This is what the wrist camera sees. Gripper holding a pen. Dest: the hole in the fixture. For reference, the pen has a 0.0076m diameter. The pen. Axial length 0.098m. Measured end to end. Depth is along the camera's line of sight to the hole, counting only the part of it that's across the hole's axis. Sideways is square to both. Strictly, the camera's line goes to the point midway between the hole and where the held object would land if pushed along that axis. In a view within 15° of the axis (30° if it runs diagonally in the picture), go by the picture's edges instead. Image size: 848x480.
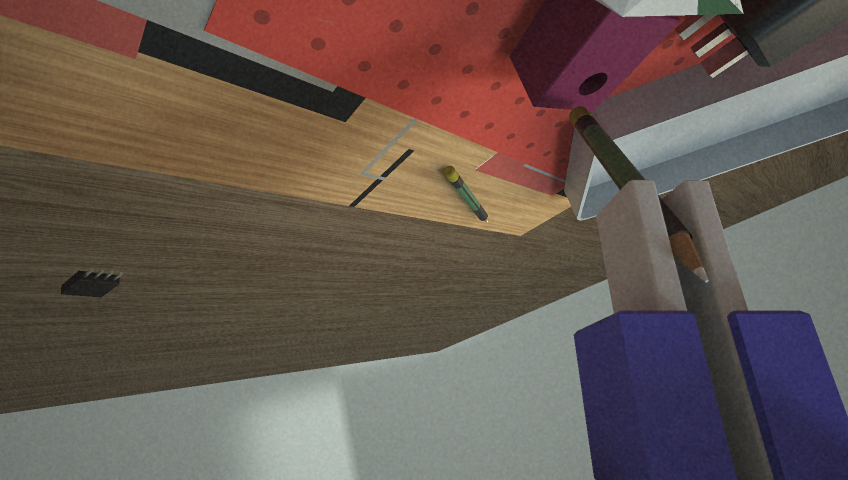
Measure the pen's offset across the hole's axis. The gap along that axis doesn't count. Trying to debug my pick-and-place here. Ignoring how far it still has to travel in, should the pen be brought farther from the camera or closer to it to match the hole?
Closer
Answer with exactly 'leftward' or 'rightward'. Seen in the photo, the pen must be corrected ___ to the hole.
rightward
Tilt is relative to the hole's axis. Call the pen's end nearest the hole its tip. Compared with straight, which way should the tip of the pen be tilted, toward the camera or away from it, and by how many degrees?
Toward the camera, 30°
